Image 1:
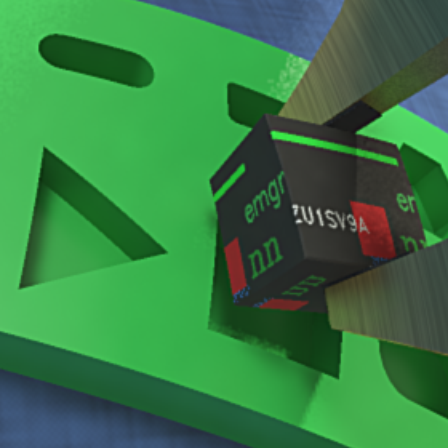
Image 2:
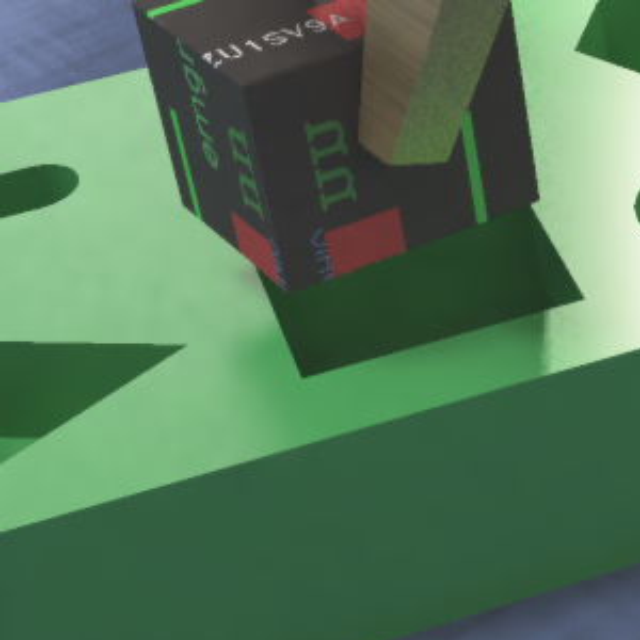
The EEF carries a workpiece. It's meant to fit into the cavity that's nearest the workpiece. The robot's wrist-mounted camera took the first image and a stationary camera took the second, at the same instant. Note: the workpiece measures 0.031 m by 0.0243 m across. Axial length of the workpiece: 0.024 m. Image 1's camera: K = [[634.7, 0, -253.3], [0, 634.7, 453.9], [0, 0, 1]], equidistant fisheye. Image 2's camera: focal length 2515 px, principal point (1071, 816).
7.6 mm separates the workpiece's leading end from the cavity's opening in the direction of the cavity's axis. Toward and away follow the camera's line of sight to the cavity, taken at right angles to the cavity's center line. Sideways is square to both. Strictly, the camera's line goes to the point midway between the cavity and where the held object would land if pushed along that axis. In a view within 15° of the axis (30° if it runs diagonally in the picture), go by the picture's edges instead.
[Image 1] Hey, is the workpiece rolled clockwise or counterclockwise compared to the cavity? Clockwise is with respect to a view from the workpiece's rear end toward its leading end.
counterclockwise

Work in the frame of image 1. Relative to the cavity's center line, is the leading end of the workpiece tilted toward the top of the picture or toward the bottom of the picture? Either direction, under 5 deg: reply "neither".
neither

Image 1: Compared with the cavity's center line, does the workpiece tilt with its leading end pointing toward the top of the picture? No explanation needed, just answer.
yes

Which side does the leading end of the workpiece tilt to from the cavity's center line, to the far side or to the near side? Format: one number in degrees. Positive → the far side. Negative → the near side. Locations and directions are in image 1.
-3
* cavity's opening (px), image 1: (281, 294)
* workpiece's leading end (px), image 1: (287, 248)
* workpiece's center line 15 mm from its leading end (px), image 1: (329, 216)
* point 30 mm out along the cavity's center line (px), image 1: (361, 235)
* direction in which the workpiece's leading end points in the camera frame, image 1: [0.23, 0.08, 0.97]
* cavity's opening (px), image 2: (417, 281)
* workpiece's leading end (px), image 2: (362, 205)
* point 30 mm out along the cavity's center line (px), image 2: (351, 35)
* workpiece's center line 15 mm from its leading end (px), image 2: (337, 79)
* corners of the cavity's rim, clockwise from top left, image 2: (254, 265), (523, 193), (585, 299), (301, 379)
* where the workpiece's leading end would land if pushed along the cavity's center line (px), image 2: (378, 264)
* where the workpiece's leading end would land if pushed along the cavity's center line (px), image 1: (270, 262)
